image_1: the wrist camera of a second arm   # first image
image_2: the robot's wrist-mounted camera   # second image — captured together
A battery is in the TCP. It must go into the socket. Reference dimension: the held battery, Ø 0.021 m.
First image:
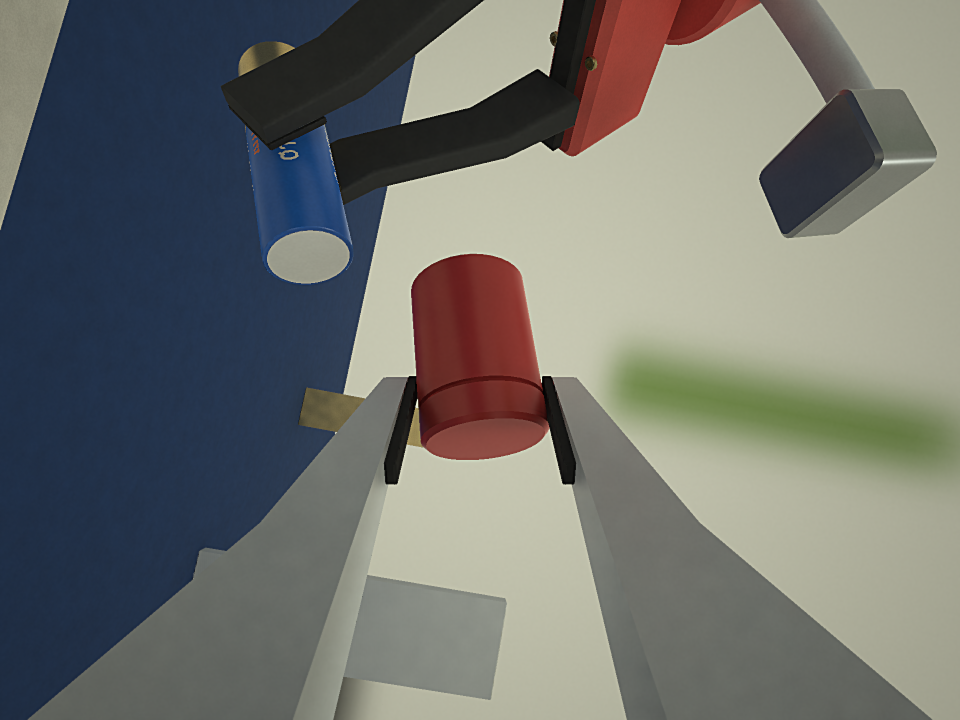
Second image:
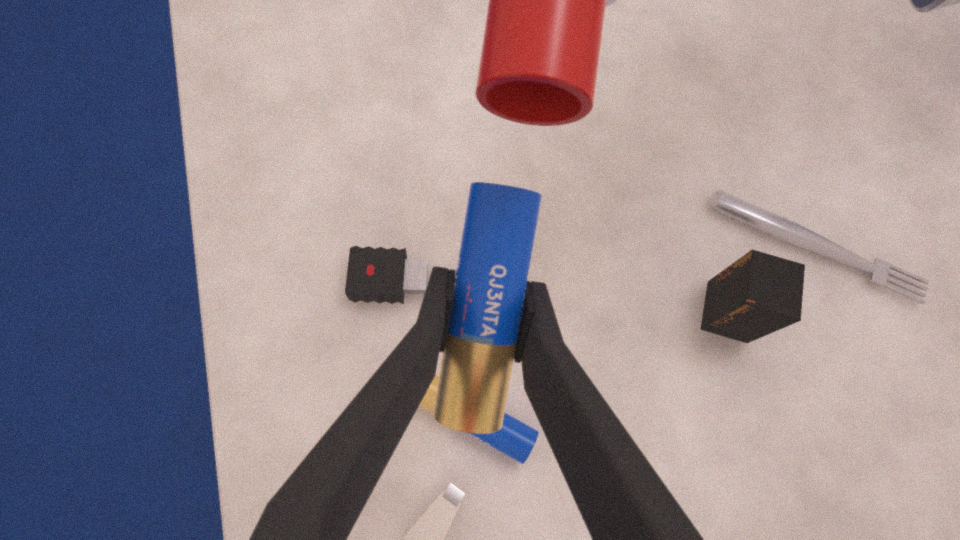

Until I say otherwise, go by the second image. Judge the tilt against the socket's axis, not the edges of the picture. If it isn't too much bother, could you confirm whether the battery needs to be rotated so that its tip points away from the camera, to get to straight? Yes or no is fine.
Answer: Yes

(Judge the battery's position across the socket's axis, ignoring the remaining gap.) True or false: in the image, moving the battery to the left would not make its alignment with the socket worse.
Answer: False

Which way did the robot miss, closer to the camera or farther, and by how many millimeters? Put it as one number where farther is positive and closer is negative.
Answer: +36.6 mm

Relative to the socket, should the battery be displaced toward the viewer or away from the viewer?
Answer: Toward the viewer

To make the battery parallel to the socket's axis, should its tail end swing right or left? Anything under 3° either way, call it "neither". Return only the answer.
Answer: neither
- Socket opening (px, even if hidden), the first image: [467, 288]
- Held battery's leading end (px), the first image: [309, 258]
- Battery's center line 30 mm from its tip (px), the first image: [293, 170]
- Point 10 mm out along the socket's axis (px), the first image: [463, 255]
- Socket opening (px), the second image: [533, 103]
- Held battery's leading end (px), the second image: [506, 188]
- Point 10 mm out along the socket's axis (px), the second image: [527, 145]
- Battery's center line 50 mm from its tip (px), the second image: [478, 355]
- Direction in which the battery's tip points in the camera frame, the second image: [0.16, -0.98, -0.06]
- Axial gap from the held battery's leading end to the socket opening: 10.6 mm
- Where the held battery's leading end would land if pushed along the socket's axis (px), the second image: [511, 153]
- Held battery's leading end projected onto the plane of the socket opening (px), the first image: [307, 295]
